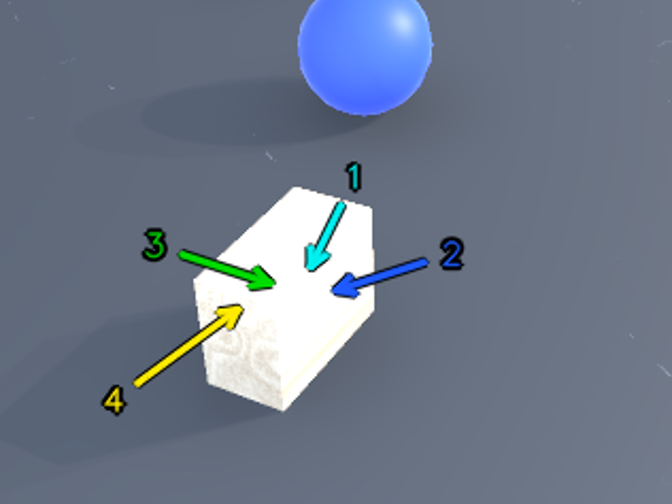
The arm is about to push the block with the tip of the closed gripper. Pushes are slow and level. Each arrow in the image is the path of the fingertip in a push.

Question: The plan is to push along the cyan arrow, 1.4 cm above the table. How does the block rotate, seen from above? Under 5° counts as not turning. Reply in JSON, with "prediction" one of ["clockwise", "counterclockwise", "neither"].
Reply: {"prediction": "neither"}
